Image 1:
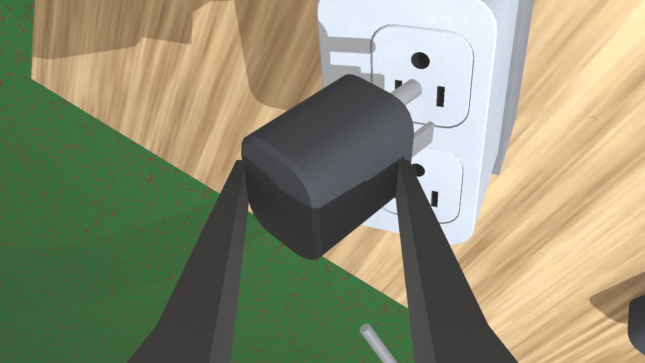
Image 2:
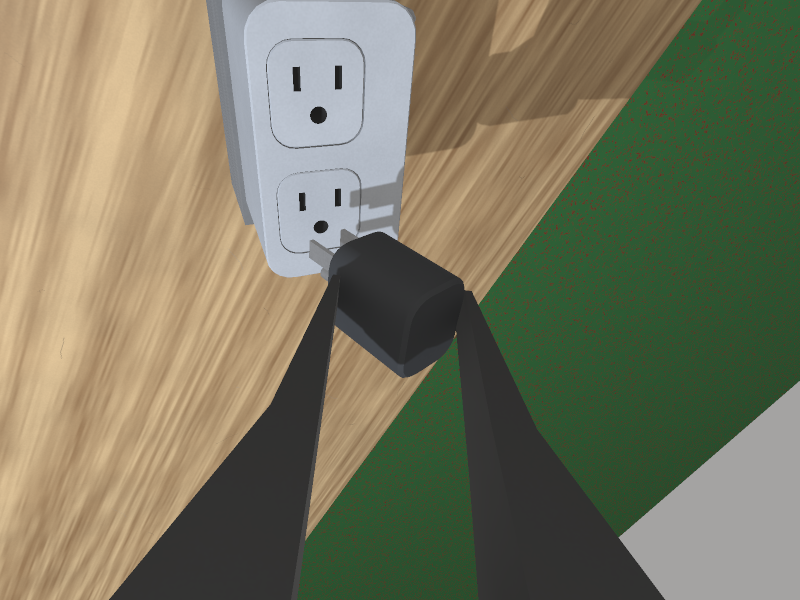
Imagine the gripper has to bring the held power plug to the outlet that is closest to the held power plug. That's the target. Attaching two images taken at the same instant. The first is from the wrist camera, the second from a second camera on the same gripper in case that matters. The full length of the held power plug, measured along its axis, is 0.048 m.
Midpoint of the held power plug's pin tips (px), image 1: (414, 105)
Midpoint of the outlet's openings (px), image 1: (419, 78)
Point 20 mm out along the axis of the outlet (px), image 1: (399, 116)
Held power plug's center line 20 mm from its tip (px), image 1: (362, 141)
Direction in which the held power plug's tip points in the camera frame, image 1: [0.70, -0.51, 0.49]
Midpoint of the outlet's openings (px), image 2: (320, 212)
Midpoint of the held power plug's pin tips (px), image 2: (325, 255)
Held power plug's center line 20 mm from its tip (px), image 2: (366, 284)
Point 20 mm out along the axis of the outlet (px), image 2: (337, 242)
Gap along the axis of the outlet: 20.0 mm
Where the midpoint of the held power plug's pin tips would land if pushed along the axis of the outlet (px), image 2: (310, 225)
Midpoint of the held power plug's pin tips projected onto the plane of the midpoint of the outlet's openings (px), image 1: (433, 66)
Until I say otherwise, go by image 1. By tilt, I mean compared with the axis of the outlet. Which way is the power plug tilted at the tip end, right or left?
Right
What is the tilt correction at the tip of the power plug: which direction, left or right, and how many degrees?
Left, 21°
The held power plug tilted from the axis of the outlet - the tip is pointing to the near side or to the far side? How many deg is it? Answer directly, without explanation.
9° to the near side
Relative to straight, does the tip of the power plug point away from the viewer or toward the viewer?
toward
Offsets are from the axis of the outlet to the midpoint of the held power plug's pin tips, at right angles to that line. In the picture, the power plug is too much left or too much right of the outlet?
Too much right
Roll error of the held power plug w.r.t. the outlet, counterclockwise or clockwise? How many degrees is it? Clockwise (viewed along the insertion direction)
4° clockwise
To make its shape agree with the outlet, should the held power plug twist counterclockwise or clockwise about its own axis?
Counterclockwise
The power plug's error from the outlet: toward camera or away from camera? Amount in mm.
Toward camera, 5.6 mm.
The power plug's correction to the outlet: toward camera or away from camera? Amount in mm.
Away from camera, 5.6 mm.
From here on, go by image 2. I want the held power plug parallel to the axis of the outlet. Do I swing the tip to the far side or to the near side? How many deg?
8° to the far side
